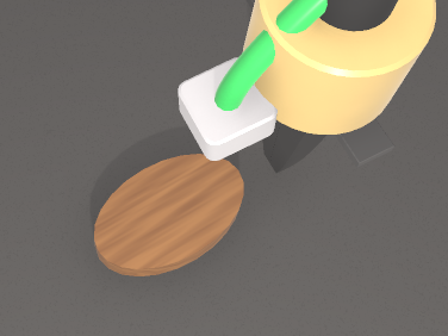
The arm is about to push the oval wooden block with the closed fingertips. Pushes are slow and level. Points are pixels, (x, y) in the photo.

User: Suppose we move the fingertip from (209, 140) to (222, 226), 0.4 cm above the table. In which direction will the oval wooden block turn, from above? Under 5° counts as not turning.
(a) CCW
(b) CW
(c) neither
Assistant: b

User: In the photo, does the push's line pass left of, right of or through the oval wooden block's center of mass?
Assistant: Right of it
